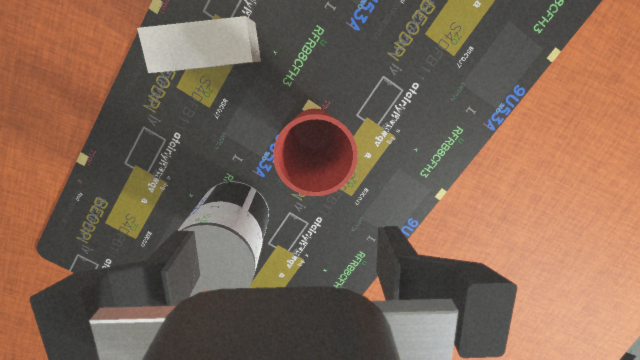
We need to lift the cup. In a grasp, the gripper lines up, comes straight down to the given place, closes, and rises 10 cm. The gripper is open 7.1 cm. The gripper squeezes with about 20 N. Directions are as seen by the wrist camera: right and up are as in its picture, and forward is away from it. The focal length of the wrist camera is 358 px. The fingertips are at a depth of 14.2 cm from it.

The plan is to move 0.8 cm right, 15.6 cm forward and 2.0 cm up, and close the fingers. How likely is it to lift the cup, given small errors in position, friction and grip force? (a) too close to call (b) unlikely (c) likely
b

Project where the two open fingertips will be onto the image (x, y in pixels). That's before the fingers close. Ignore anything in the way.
(271, 190) and (356, 189)

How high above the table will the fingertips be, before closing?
8.5 cm
